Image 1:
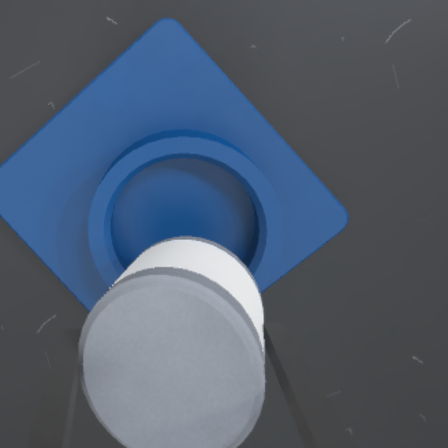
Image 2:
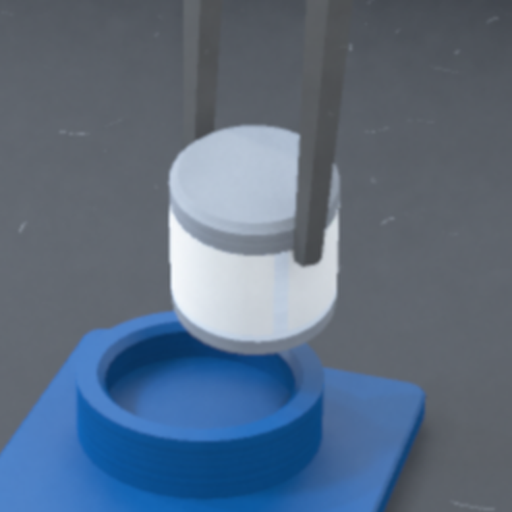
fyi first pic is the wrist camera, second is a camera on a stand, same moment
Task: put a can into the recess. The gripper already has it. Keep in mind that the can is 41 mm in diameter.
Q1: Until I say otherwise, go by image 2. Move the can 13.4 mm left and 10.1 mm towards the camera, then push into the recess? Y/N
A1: No. Swing the can's back end 13° away from the camera, pivoting on its leading end. Then make that move, and slide it straight in.
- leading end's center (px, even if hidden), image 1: [190, 303]
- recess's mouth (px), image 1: [184, 232]
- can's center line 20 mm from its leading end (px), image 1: [180, 331]
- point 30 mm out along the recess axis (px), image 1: [188, 272]
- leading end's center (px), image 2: [253, 303]
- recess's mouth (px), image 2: [199, 372]
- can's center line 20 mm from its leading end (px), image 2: [254, 244]
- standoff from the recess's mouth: 14.6 mm
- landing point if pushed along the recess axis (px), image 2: [252, 352]
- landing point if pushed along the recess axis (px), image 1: [188, 281]

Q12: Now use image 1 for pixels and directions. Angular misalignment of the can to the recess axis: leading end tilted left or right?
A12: right

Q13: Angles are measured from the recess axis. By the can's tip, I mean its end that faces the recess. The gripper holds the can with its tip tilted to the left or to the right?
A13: The tip is tilted to the right.
